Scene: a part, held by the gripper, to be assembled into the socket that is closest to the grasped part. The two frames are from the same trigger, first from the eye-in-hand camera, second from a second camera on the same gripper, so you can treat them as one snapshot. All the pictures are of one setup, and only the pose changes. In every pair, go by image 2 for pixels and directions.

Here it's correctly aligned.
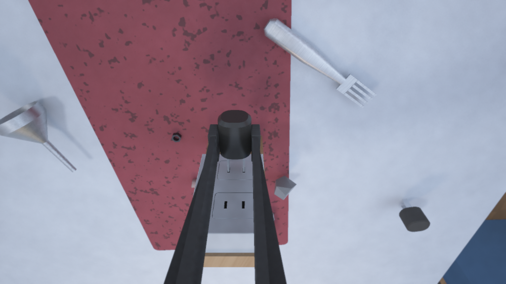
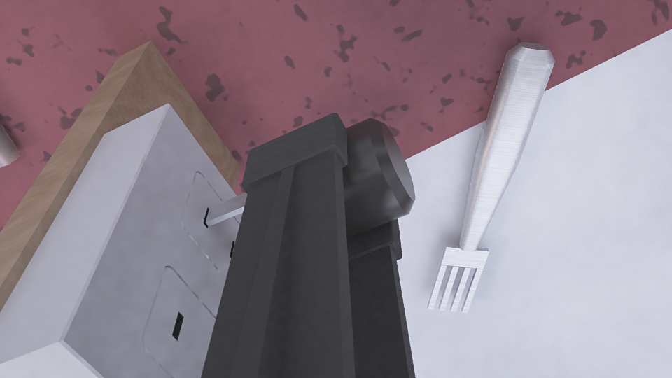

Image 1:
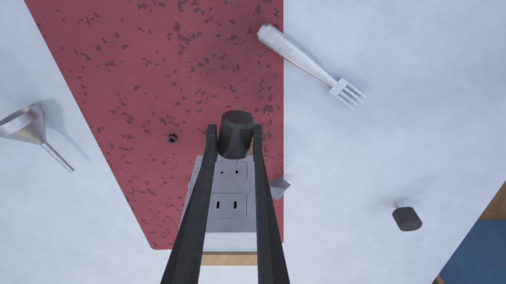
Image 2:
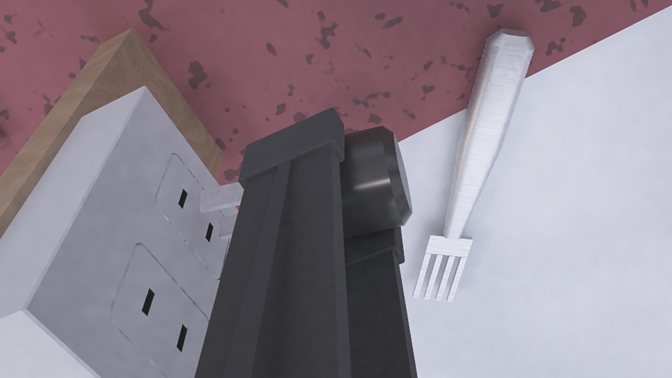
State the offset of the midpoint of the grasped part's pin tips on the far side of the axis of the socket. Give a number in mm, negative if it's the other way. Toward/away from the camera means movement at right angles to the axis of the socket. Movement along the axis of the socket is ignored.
-3
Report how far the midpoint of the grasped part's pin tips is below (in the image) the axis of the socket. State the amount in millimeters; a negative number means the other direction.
1
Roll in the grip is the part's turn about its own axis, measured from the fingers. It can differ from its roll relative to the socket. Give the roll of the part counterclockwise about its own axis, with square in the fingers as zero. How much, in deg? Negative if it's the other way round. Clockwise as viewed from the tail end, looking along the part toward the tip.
16
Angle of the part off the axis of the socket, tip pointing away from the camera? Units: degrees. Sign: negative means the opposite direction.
-5
